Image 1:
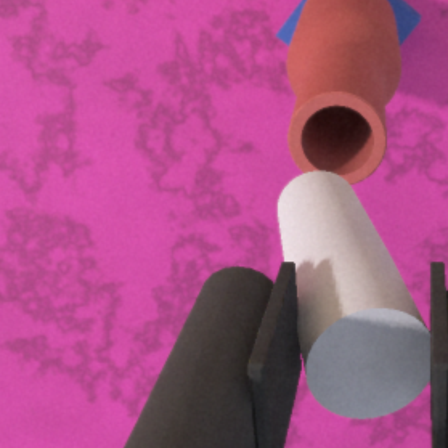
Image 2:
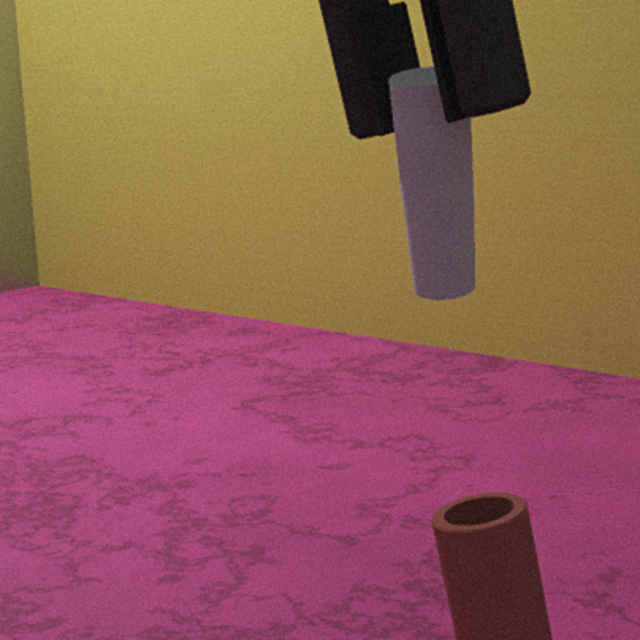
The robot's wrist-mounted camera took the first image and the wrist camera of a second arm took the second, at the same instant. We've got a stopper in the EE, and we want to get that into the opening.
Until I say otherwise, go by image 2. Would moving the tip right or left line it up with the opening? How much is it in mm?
Left, 1.9 mm
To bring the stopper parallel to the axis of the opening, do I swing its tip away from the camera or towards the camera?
Towards
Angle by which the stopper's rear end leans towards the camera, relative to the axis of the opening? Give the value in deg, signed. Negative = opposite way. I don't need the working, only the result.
+9
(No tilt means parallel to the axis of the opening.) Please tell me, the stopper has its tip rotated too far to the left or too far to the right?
Too far to the left.
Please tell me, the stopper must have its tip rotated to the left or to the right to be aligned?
To the right.
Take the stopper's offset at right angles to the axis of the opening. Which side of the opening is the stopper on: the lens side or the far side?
the far side
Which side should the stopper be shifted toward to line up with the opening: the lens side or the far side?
the lens side
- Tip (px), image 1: [317, 207]
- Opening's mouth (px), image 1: [337, 140]
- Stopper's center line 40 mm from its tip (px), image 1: [369, 357]
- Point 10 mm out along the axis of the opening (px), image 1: [336, 157]
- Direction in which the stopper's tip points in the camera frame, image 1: [-0.24, -0.46, 0.85]
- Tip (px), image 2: [444, 288]
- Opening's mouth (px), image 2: [478, 510]
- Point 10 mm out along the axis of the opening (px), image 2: [469, 465]
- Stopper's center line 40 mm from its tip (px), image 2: [429, 84]
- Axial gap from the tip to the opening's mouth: 45.5 mm
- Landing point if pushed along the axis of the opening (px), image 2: [486, 501]
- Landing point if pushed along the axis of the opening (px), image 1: [329, 119]
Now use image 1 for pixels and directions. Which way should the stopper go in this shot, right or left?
It should go right.
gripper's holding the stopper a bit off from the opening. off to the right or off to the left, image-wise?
to the left
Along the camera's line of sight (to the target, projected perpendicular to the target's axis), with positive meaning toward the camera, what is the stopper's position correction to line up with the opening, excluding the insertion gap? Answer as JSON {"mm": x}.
{"mm": -4.2}
